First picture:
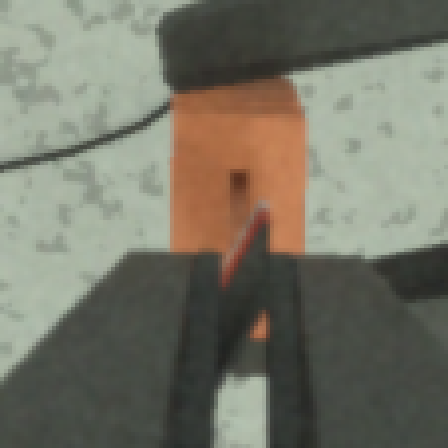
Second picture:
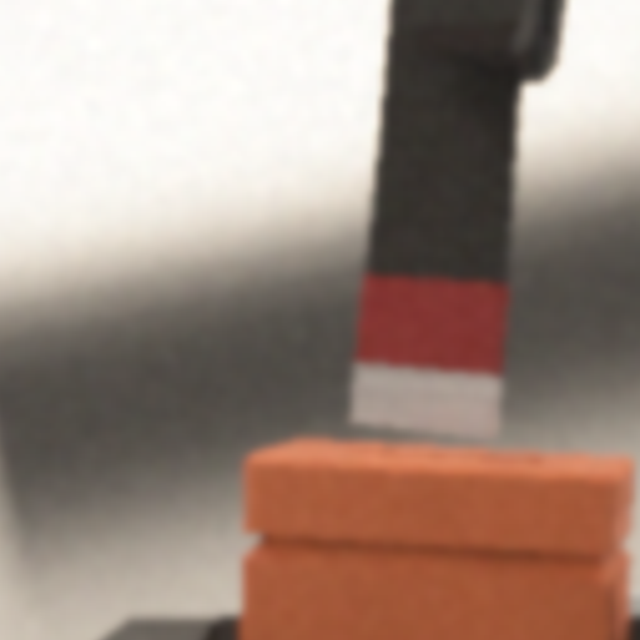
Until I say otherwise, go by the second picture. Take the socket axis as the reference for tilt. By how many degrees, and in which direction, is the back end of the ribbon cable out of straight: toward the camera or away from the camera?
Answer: 2°, away from the camera

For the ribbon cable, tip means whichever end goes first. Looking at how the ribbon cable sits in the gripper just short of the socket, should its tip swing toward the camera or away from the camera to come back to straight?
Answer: Its tip should swing 2° away from the camera.

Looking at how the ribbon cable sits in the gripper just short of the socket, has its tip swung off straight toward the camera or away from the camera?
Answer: Its tip has swung 2° toward the camera.

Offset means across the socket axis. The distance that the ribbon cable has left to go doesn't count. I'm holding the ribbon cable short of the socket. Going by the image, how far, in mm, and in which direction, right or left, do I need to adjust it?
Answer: 2 mm, right

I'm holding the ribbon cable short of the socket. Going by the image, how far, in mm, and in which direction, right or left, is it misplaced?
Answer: 2 mm, left

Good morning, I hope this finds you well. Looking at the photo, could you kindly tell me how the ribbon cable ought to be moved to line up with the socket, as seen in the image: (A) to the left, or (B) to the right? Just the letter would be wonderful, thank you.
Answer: B

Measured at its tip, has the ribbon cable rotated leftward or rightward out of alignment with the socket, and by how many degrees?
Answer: Leftward, 3°
